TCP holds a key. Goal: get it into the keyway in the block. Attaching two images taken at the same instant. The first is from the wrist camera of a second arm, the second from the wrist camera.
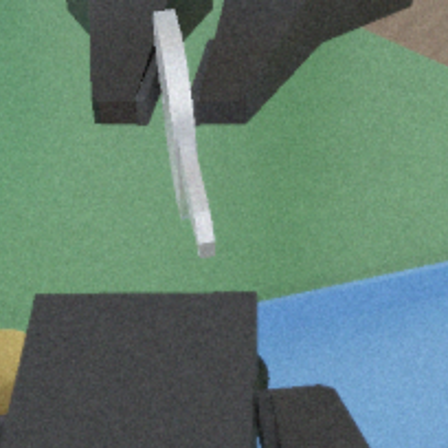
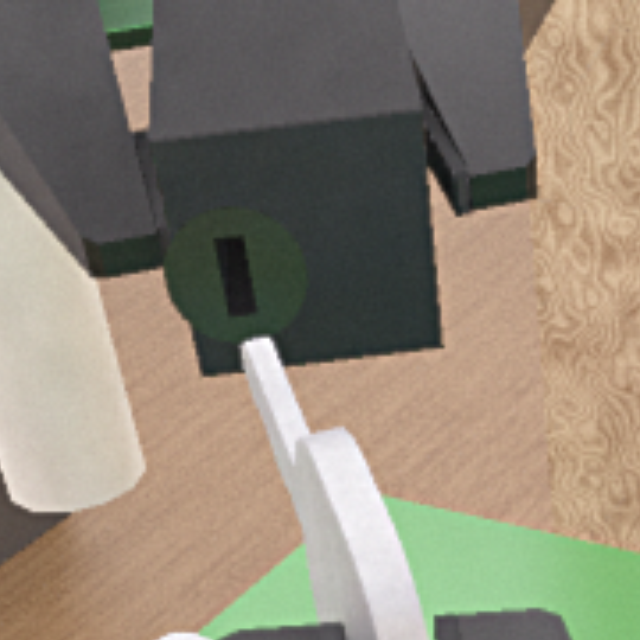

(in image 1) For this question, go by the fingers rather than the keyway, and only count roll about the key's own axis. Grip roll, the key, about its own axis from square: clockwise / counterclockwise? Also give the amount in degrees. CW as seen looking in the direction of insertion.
2° clockwise
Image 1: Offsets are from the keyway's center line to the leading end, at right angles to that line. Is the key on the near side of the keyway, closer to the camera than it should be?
Yes
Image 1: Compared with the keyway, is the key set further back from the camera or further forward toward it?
Further forward
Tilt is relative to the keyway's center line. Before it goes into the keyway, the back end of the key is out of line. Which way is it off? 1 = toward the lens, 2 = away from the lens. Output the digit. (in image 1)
2
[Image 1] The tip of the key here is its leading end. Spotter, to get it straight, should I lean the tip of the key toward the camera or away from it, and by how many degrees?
Away from the camera, 6°
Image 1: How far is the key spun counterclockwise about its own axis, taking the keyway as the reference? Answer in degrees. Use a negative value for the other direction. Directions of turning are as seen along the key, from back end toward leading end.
-2
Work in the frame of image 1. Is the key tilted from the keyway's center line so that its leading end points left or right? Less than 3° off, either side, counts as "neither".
right
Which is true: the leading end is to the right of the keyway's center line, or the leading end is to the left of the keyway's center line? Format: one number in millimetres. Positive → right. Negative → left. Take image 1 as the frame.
-1.9
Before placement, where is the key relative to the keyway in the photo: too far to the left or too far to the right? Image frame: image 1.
It's too far to the left.
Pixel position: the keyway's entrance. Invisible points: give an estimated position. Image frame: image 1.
[213, 378]
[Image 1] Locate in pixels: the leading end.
[207, 250]
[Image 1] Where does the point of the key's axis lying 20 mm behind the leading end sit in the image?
[188, 167]
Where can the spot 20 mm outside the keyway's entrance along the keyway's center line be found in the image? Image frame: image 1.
[221, 262]
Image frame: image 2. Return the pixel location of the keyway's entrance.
[236, 276]
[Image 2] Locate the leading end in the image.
[254, 355]
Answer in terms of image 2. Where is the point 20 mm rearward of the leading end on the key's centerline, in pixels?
[316, 511]
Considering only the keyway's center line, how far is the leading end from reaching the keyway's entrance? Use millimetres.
18.7 mm
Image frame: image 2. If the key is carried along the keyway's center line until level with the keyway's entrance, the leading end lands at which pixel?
[248, 243]
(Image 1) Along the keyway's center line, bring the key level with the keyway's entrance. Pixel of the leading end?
[197, 360]
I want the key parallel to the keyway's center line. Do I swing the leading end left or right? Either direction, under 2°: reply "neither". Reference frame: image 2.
right
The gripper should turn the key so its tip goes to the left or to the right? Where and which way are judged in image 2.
So the tip goes to the right.
